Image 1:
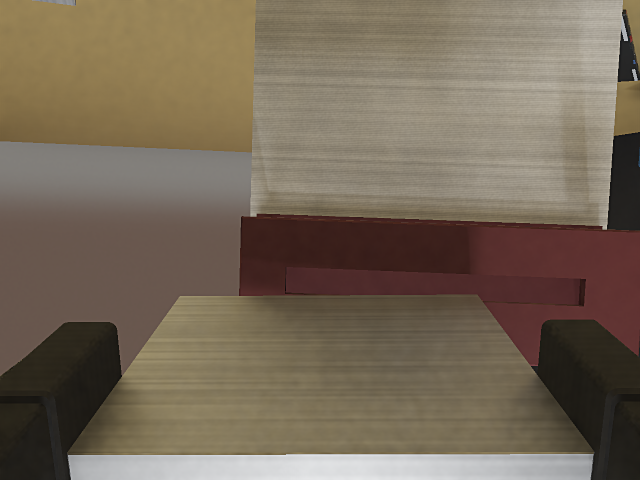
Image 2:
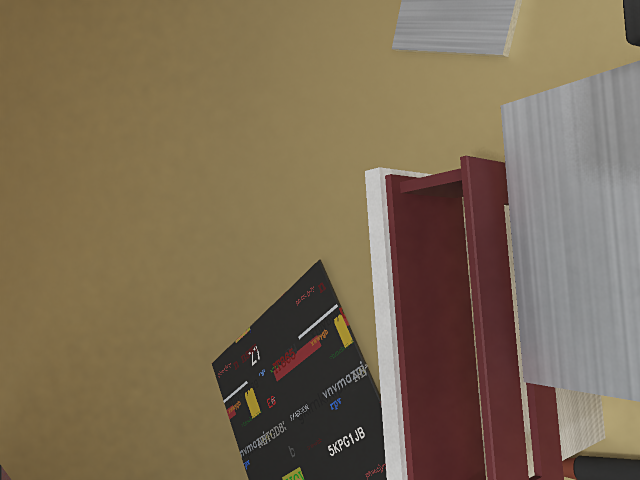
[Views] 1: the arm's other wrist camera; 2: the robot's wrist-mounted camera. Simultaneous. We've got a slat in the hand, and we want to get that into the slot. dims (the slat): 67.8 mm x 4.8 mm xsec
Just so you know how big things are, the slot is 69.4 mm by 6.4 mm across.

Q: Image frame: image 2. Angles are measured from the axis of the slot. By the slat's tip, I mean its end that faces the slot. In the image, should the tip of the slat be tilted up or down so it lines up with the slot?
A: down
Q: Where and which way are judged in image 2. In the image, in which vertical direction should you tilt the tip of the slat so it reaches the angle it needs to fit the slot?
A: Down
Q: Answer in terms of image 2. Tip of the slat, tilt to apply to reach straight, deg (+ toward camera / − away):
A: 10°
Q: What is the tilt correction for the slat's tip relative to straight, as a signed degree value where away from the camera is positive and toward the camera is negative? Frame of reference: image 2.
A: -10°
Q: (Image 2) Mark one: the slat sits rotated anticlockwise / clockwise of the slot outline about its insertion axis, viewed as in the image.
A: anticlockwise
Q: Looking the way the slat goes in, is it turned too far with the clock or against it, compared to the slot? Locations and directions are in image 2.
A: Against it
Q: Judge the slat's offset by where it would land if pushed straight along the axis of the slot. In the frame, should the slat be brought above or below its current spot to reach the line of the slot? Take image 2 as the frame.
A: Below
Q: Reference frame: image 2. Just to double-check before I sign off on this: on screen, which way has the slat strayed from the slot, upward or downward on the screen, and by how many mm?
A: Upward, 24.2 mm
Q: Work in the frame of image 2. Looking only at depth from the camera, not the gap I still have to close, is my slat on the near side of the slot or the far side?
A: It's on the near side.
